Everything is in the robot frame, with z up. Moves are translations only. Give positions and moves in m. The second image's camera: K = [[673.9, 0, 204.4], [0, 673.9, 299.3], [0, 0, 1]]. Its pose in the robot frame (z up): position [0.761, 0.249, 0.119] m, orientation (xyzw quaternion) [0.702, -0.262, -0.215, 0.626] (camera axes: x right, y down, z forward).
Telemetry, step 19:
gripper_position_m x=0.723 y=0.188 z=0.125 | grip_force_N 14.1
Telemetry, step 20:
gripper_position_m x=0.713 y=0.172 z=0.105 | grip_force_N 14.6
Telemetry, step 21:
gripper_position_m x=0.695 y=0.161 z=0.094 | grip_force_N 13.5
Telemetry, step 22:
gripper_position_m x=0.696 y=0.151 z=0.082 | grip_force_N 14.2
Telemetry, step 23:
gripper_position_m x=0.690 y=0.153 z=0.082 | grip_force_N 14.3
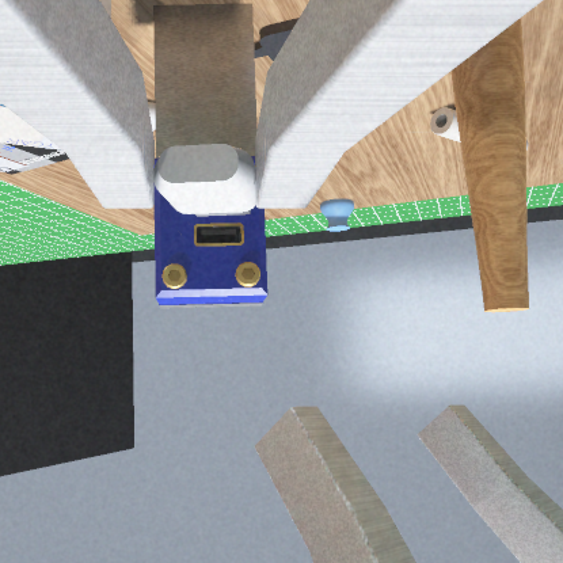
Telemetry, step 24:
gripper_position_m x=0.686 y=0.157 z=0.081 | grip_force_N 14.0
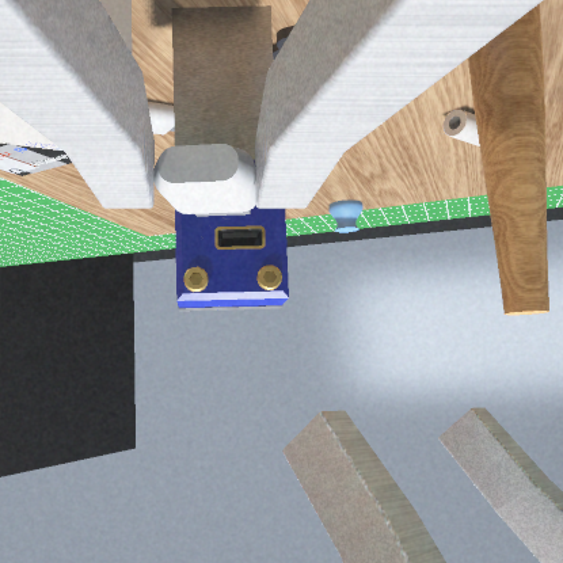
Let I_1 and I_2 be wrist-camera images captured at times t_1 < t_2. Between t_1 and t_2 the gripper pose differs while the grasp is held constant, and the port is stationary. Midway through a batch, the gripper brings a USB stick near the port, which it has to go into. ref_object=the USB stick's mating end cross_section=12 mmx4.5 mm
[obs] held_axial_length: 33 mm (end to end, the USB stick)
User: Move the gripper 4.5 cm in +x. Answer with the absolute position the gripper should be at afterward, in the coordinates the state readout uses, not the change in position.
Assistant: x=0.731 y=0.157 z=0.081

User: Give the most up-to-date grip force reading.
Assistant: 14.0 N
